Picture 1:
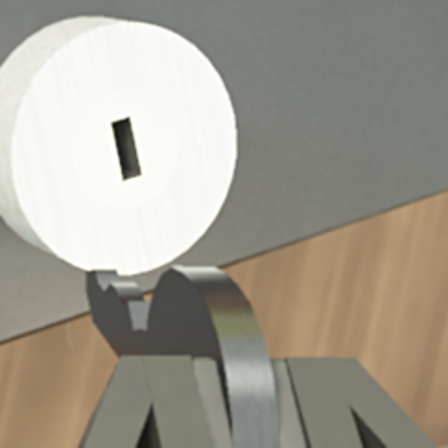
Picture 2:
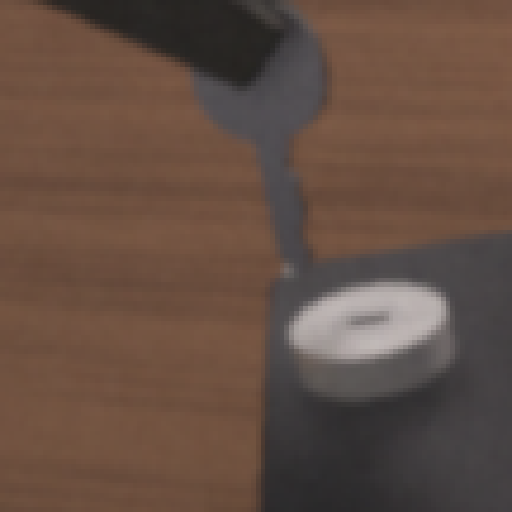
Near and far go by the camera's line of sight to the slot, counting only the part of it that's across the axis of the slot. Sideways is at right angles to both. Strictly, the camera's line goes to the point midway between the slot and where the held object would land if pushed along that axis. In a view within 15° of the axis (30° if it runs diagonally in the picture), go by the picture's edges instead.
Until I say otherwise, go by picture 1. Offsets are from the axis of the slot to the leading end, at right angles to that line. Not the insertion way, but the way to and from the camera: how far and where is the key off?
2.2 mm too close to the camera
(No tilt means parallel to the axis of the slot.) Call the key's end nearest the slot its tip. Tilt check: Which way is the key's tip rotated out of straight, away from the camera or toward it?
The tip is rotated 13° away from the camera.
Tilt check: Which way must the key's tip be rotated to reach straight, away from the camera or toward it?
The tip must be rotated 13° toward the camera.
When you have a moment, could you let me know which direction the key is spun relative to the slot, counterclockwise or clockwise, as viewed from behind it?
Clockwise
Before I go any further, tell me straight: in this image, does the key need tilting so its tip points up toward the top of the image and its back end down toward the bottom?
No
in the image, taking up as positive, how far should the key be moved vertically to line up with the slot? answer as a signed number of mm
+13.0 mm
